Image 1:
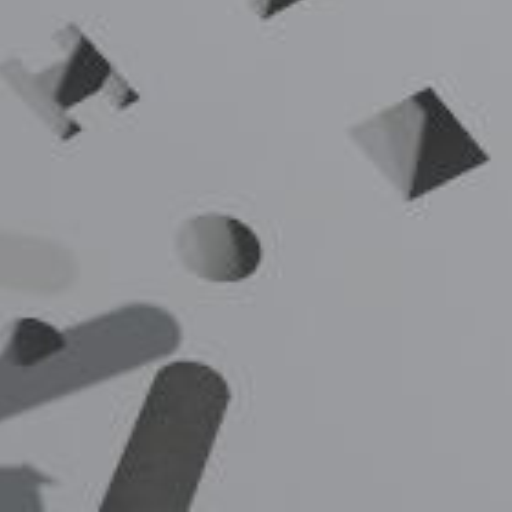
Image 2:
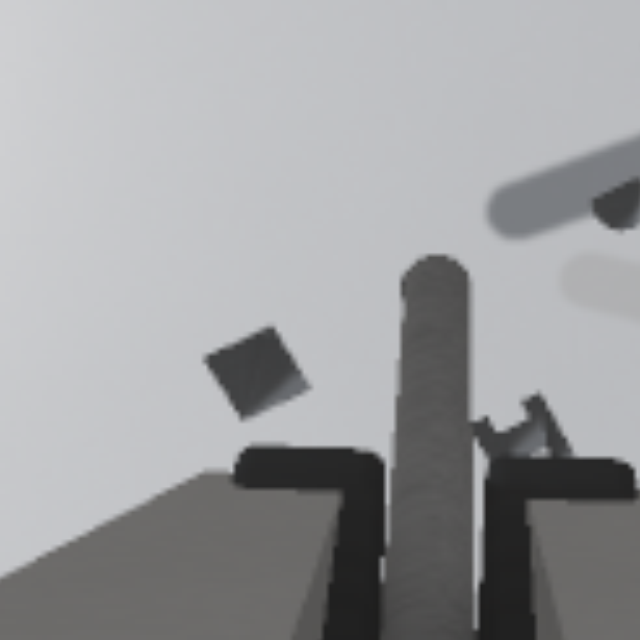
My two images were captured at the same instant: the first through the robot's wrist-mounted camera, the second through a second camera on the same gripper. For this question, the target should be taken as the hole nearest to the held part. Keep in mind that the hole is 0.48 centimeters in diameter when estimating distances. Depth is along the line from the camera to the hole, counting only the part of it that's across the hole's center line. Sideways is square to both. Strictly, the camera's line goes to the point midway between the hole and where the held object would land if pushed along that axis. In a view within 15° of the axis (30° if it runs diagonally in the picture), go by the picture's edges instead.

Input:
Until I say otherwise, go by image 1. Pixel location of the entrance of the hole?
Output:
(218, 248)
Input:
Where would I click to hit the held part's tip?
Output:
(191, 390)
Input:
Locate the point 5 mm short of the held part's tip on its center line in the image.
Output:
(161, 466)
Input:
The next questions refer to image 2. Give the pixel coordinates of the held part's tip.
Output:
(437, 284)
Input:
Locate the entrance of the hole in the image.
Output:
(435, 289)
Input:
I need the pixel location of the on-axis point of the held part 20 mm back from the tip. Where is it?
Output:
(432, 453)
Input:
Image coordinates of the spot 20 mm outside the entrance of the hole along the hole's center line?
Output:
(428, 441)
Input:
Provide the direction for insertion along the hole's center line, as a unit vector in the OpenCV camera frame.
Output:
[0.01, -0.34, 0.94]
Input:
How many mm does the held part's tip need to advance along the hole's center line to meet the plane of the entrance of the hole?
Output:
6.7 mm
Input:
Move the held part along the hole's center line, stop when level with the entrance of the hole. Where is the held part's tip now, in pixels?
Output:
(439, 241)
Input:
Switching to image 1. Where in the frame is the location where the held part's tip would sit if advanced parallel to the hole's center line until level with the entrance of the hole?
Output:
(226, 298)
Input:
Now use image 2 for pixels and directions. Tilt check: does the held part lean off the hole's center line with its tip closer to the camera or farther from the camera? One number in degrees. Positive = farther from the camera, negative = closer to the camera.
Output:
-1
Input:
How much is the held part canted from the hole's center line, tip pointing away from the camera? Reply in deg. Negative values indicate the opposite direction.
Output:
-1
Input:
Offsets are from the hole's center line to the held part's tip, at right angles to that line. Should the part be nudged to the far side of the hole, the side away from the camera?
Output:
Yes
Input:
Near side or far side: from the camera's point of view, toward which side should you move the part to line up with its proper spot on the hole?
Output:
Far side
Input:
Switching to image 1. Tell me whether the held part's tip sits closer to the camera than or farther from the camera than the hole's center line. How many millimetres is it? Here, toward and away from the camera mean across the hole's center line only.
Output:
3.2 mm farther
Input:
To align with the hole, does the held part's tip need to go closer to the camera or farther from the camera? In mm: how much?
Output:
3.2 mm closer
